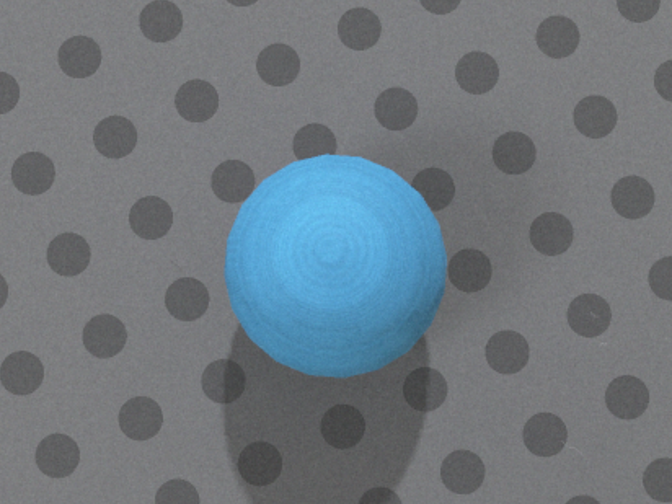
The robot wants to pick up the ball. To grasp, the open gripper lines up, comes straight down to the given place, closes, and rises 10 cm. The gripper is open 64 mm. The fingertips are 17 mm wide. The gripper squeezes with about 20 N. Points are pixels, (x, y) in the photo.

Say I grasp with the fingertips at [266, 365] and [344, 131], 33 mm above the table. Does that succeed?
Yes.
